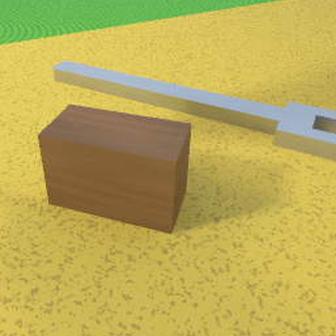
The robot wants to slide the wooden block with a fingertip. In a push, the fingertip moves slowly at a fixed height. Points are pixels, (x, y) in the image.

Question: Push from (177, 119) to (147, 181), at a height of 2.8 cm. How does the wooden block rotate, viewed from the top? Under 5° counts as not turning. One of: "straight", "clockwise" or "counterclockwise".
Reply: clockwise
